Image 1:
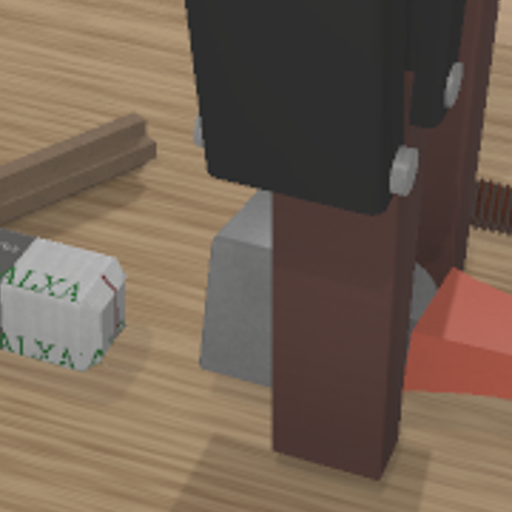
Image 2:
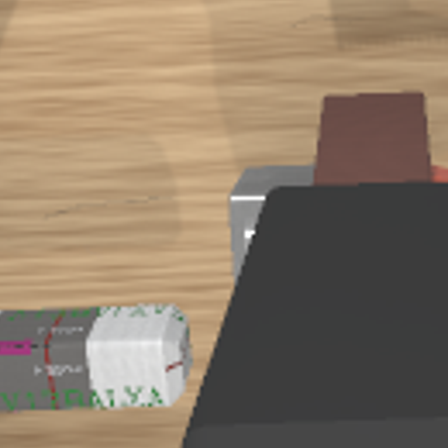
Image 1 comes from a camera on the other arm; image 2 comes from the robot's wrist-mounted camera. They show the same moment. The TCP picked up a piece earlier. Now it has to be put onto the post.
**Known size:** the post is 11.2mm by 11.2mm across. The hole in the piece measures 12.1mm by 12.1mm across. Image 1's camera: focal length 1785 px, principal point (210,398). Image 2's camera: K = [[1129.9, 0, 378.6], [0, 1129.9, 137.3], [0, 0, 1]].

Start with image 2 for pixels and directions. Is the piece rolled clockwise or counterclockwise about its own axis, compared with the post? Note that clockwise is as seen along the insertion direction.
Clockwise
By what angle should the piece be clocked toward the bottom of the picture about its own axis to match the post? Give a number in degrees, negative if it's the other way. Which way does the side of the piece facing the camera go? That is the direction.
10
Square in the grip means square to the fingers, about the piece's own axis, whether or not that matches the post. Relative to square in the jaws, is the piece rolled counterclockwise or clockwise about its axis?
Clockwise
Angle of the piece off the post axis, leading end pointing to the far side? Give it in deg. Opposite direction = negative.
0
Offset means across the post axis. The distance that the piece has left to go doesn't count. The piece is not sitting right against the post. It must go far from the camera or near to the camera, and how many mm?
Far from the camera, by 6.3 mm.
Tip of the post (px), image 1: (113,318)
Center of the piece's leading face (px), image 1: (230,276)
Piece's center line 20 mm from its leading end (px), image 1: (377,314)
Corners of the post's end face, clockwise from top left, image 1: (127,273), (127,326), (100,365), (99,310)
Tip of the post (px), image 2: (186,353)
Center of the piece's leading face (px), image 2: (241,244)
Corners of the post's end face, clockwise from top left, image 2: (187,313), (193,363), (184,394), (178,343)
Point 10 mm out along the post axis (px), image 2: (254,351)
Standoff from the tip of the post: 9.3 mm
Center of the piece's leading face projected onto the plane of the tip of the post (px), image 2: (176,247)
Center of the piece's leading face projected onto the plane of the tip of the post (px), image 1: (164,259)
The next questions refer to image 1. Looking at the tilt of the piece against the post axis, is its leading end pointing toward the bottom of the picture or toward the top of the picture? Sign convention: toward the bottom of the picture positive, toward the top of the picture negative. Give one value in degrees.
0
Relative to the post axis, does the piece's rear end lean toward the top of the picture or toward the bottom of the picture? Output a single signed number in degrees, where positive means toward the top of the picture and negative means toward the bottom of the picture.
0
